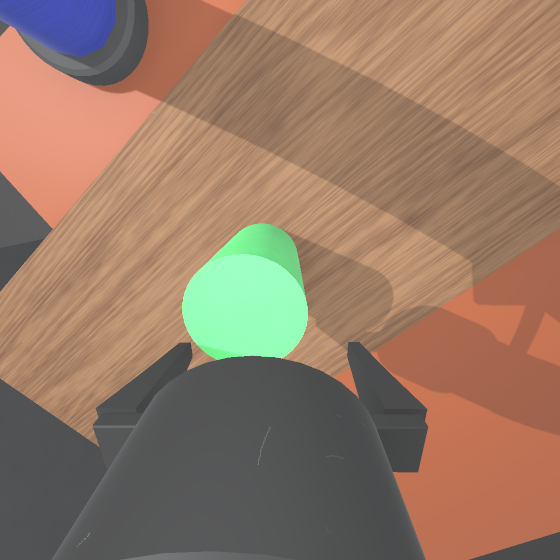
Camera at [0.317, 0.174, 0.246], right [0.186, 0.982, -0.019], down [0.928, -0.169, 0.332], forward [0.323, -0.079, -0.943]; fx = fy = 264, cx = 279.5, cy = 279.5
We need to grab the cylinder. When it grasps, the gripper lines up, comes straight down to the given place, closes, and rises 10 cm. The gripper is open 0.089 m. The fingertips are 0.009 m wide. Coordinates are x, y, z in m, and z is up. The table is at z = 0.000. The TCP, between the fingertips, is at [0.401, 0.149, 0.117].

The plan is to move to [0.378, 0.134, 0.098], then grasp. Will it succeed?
Yes.

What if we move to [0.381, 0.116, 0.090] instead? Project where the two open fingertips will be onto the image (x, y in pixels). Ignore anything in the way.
[148, 306] and [284, 305]

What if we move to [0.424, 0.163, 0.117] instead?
[225, 378] and [375, 377]

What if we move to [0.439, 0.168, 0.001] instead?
[257, 312] and [344, 311]

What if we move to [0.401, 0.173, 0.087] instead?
[240, 318] and [374, 317]
